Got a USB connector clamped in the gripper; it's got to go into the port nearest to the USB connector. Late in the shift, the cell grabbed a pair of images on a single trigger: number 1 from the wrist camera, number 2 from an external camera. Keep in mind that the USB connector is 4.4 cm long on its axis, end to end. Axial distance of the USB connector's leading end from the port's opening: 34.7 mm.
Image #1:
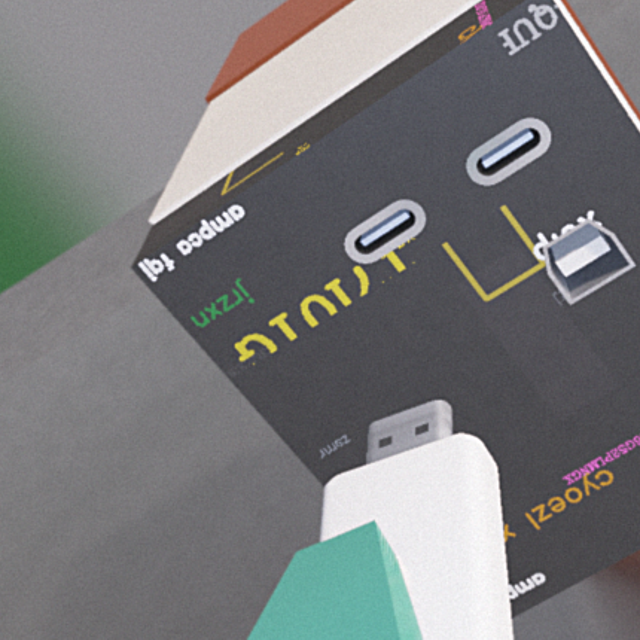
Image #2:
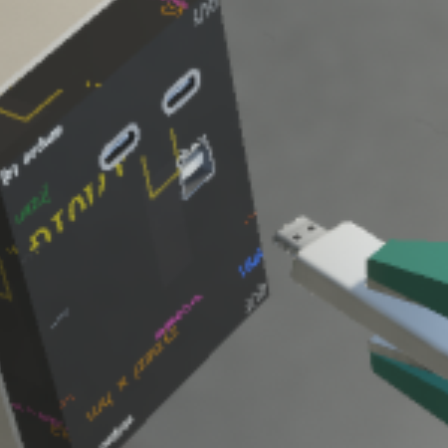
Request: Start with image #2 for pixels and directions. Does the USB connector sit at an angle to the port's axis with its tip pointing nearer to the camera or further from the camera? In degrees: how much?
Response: Nearer, 2°
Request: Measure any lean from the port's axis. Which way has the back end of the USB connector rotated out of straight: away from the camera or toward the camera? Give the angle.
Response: Away from the camera, 2°
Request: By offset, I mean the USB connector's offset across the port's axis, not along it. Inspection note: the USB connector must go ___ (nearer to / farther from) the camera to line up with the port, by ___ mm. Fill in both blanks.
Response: Nearer to, 3.3 mm
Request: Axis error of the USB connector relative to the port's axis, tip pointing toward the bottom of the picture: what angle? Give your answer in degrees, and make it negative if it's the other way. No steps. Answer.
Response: -11
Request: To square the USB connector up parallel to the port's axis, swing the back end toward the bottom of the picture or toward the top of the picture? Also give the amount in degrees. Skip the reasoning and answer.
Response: Up, 11°
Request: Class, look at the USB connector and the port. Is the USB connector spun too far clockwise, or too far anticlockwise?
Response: clockwise
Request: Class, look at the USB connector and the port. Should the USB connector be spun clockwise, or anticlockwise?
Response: anticlockwise
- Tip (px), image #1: [409, 418]
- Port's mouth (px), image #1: [384, 231]
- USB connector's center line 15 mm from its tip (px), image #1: [410, 550]
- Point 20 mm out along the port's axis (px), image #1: [383, 310]
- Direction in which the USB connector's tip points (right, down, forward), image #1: [0.00, -0.55, 0.84]
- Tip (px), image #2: [288, 229]
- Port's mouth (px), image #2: [119, 147]
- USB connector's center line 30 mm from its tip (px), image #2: [426, 318]
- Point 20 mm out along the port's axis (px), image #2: [213, 182]
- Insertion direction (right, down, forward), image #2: [-0.86, -0.36, 0.35]
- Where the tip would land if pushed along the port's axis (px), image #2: [124, 166]
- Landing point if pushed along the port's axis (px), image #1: [406, 257]
